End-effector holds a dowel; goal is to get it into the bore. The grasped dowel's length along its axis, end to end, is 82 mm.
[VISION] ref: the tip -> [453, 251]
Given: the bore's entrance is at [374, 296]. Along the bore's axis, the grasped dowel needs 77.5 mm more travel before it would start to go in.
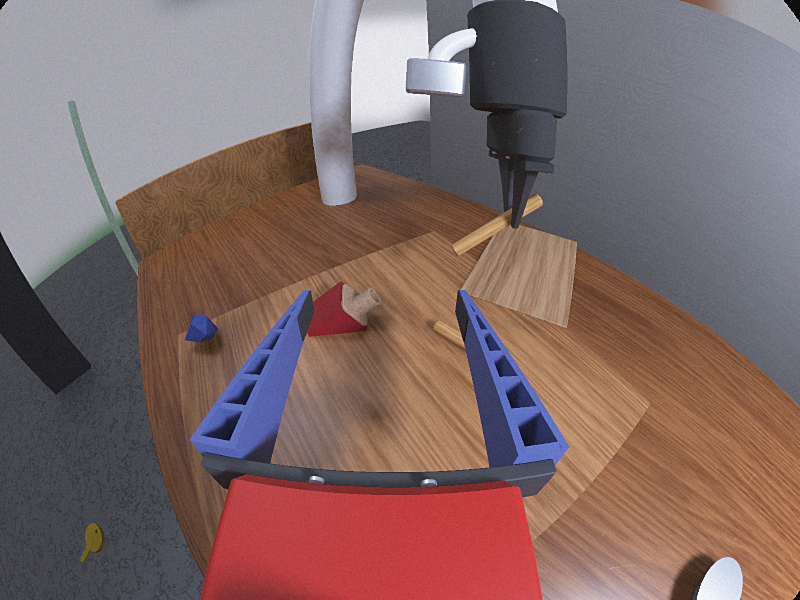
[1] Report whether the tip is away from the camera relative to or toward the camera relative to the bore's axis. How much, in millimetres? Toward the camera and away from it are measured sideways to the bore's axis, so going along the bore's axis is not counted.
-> Hard to tell from this view: somewhere between 0.0 mm and 10.0 mm away. A closer look or another angle would help.
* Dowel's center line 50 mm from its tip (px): [506, 218]
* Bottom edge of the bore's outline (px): [378, 302]
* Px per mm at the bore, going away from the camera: 0.4
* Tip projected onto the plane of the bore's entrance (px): [378, 299]
